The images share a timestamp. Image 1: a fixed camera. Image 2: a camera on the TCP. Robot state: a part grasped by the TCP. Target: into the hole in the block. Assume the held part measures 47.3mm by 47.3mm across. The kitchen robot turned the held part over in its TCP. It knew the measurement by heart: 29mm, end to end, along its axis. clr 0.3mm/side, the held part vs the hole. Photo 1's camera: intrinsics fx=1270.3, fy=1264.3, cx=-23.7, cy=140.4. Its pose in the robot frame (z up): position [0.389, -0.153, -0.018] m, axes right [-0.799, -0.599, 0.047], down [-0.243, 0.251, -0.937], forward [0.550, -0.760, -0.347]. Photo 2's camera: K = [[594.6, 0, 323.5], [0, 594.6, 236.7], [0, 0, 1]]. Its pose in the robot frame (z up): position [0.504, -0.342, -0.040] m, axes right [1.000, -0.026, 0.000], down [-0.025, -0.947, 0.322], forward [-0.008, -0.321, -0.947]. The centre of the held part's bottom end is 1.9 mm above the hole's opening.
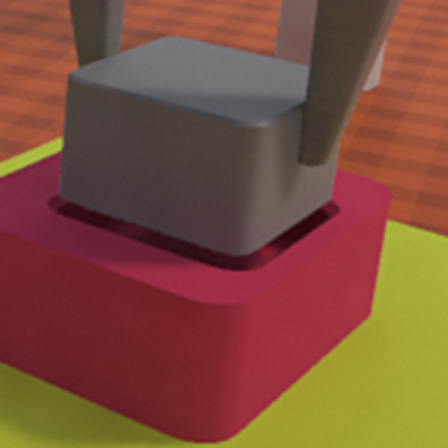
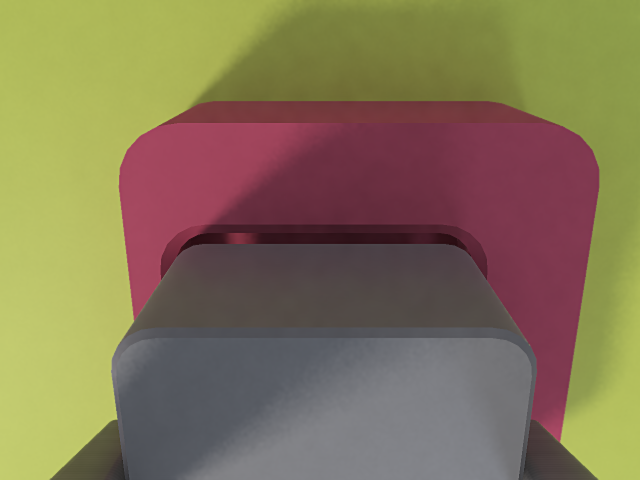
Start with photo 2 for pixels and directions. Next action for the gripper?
It's lined up and straight, so push it straight in.
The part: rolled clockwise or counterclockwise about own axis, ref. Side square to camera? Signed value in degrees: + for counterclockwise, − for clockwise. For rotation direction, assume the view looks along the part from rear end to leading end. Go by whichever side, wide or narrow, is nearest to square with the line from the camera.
0
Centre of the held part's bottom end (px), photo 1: (195, 197)
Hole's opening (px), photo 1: (194, 205)
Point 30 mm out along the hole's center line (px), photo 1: (209, 78)
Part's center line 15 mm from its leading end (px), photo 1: (202, 135)
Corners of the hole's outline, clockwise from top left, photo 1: (46, 205), (157, 151), (339, 204), (241, 272)
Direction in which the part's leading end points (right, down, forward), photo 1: [-0.05, 0.94, 0.35]
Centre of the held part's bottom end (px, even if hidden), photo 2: (324, 377)
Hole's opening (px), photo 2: (323, 371)
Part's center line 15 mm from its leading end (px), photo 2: (324, 434)
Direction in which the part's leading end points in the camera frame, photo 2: [0.00, -0.32, 0.95]
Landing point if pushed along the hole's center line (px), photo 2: (324, 370)
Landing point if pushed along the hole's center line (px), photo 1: (194, 205)
